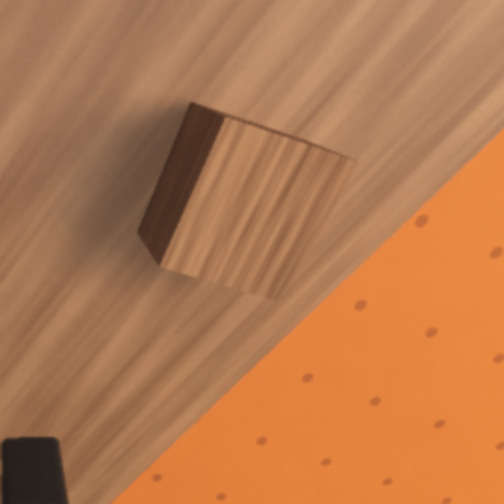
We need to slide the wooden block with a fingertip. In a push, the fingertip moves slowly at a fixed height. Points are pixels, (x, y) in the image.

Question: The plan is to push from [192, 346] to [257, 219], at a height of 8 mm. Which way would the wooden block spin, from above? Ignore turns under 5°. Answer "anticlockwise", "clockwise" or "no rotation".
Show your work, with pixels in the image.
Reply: In the image, it goes mostly up.
The center of mass is at [235, 201]. Projected to the push's height, it's at [226, 194].
The push's line passes right of the center of mass.
Pushing up, right of the center of mass, turns it counterclockwise.
Answer: anticlockwise
